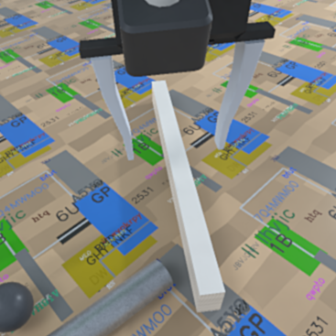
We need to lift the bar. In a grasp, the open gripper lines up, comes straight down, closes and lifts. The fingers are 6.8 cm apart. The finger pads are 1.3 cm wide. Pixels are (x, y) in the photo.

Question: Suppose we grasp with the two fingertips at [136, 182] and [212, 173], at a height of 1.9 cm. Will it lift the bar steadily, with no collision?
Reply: Yes
